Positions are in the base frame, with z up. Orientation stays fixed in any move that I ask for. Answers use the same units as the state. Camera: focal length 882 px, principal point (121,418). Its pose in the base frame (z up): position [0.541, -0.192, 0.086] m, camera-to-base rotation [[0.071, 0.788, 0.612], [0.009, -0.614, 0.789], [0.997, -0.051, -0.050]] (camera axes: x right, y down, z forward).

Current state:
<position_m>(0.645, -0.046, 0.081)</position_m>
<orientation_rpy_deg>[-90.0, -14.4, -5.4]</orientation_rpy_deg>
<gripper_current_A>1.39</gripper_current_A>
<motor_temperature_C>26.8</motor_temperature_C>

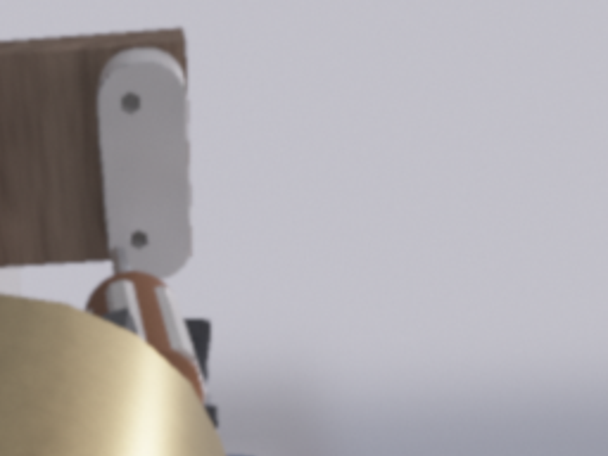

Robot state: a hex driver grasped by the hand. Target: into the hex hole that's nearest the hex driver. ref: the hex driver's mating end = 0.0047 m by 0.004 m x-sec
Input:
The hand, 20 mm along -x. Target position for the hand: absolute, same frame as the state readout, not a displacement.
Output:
(0.625, -0.046, 0.081)

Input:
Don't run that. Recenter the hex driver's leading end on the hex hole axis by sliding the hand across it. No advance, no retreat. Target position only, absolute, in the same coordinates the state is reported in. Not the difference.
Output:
(0.643, -0.046, 0.087)
